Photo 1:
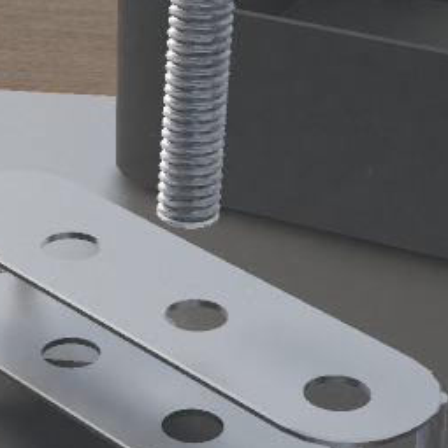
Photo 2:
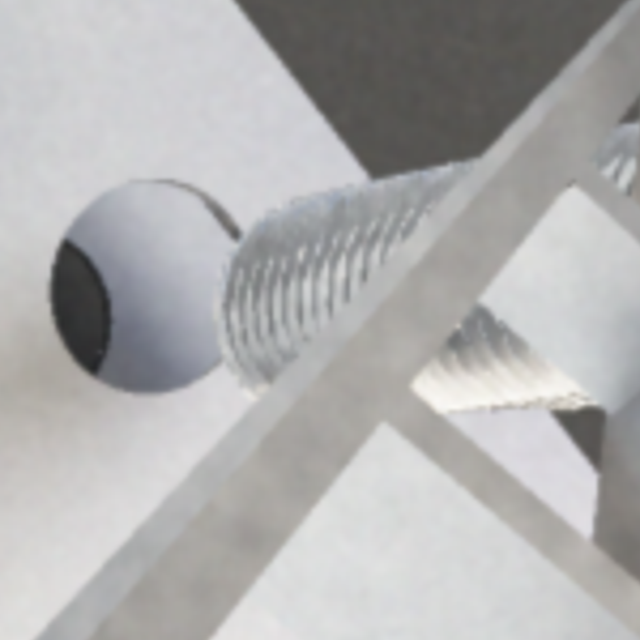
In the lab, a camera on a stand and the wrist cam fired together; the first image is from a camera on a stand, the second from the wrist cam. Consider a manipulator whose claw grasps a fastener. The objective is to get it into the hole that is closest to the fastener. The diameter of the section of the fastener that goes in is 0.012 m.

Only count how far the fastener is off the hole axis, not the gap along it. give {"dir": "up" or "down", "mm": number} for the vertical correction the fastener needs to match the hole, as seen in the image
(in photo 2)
{"dir": "up", "mm": 3.4}
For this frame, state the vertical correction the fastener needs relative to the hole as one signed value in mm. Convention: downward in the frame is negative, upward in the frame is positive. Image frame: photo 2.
+3.4 mm
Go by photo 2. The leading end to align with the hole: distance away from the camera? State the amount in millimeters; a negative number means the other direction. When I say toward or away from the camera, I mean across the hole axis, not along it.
-1.2
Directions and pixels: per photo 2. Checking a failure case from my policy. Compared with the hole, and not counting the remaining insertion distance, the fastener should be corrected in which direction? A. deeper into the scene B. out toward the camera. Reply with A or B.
B
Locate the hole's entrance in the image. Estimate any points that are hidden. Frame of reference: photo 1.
[196, 315]
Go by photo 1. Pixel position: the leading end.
[187, 216]
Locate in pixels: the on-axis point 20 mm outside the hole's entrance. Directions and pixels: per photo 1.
[199, 222]
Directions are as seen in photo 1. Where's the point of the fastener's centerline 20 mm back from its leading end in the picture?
[194, 117]
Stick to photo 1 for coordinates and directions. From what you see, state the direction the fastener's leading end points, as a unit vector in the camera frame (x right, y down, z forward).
[-0.06, 0.91, 0.42]
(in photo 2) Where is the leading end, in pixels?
[316, 306]
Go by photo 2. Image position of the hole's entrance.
[153, 285]
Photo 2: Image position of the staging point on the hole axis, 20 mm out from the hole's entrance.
[283, 248]
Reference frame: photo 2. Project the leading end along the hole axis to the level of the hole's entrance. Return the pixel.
[185, 338]
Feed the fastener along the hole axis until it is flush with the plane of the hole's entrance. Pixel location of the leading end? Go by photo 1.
[185, 307]
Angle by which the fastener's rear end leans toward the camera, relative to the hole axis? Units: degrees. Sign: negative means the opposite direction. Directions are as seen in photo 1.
-3
